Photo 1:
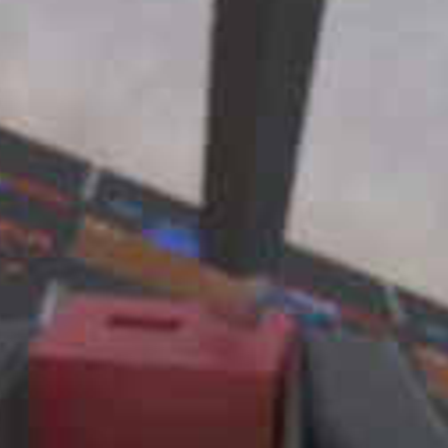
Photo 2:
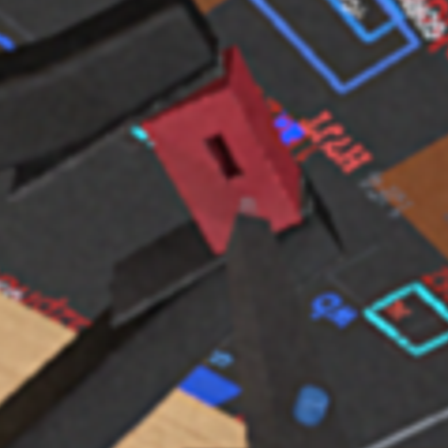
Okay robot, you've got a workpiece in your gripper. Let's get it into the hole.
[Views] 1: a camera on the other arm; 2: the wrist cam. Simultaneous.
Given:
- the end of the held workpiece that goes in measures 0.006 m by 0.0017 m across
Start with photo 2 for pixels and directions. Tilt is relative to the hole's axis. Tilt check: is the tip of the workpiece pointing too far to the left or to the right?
left
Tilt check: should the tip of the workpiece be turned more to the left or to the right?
right
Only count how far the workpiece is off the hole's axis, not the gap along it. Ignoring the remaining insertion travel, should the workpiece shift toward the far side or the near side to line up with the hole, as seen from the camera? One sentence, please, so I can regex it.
It should shift toward the near side.
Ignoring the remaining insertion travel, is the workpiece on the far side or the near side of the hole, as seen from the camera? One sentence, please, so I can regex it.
It is on the far side.
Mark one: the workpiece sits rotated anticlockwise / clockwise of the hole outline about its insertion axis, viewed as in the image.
clockwise
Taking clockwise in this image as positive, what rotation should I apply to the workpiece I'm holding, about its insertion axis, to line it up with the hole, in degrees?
-42°
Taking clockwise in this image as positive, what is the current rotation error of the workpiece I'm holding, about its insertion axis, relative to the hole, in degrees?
+42°
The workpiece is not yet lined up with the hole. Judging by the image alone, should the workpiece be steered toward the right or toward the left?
Toward the left
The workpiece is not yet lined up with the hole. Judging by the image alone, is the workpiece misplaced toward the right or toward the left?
Toward the right
